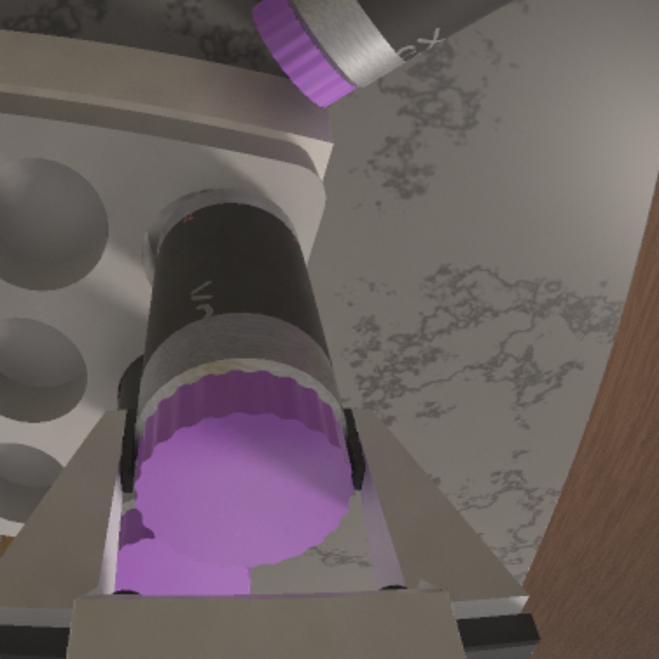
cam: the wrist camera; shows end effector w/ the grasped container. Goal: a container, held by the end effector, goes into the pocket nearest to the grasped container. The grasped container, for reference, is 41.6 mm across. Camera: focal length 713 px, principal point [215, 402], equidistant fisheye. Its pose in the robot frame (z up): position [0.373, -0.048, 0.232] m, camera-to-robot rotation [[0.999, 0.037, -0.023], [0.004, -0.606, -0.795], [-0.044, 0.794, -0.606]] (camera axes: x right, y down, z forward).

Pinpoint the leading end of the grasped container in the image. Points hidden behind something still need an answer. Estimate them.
[228, 251]

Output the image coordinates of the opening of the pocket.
[214, 257]

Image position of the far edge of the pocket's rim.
[218, 319]

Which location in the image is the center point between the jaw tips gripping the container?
[239, 419]

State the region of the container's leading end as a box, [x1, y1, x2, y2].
[165, 192, 291, 306]

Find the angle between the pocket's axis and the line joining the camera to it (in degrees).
26.0

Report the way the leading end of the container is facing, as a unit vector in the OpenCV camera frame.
[-0.01, -0.61, 0.79]

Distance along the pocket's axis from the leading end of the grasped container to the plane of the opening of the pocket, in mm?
2 mm

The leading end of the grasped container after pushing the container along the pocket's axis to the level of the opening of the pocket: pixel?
[228, 248]

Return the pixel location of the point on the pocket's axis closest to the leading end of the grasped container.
[214, 259]

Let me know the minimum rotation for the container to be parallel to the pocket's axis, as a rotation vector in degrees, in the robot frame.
[0, 0, 0]

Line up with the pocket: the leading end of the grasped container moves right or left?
left

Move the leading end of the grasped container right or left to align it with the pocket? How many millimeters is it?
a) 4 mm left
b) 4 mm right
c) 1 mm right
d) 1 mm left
a

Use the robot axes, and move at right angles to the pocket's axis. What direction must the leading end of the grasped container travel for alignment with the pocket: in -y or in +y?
-y

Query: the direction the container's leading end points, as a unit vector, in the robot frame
[-0.05, -0.26, -0.96]

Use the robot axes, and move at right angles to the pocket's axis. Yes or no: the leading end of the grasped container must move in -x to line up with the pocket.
yes

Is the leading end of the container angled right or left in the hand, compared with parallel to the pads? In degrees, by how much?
0.0°

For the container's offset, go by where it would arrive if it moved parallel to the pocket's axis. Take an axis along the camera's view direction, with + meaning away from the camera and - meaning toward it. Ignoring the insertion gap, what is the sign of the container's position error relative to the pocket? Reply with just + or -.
-
